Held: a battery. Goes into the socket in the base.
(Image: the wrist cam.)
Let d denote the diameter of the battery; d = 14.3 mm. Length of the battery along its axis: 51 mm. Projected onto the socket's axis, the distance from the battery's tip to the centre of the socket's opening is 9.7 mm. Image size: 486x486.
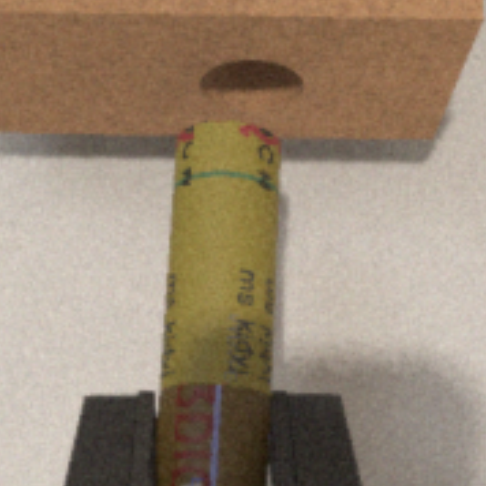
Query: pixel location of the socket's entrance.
[251, 86]
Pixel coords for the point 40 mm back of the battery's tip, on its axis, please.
[213, 432]
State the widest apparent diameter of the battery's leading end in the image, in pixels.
105 px
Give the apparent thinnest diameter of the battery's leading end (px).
46 px
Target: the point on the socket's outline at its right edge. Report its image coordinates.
[303, 87]
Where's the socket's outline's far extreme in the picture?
[250, 111]
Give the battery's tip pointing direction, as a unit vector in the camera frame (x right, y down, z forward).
[0.05, -0.96, 0.27]
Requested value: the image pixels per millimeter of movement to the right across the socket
7.1
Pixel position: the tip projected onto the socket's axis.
[250, 150]
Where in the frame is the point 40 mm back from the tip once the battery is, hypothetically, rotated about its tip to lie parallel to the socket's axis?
[224, 432]
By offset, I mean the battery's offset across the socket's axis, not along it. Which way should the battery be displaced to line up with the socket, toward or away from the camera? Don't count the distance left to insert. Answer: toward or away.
away
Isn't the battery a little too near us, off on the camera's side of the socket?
Yes
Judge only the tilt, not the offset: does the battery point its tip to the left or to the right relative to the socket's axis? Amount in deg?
right, 2 degrees
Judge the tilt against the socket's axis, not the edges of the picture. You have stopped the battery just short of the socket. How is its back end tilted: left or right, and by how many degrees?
Left, 2°
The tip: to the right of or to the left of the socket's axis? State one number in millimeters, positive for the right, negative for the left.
-3
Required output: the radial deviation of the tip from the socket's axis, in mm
4 mm
